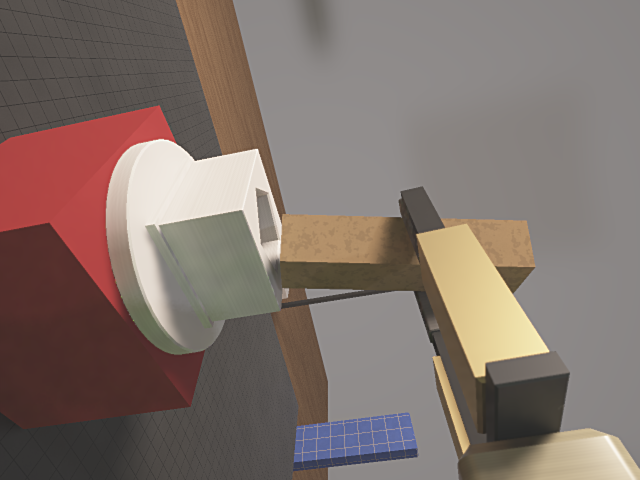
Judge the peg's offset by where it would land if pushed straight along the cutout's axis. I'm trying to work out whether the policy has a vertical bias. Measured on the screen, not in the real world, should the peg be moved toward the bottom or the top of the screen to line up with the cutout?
Top

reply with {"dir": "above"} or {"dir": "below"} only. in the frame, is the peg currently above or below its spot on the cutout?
{"dir": "below"}

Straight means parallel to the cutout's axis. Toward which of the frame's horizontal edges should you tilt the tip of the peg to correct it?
Toward the bottom edge

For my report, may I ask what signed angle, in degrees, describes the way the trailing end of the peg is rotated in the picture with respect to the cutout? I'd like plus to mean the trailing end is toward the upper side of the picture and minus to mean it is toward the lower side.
-11°

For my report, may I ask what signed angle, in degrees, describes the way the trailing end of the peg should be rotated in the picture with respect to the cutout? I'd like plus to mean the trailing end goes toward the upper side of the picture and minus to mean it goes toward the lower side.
+11°

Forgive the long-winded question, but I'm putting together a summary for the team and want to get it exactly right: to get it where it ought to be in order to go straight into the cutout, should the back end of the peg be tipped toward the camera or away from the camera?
Toward

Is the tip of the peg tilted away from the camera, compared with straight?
No

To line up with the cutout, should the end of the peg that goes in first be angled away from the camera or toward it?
away
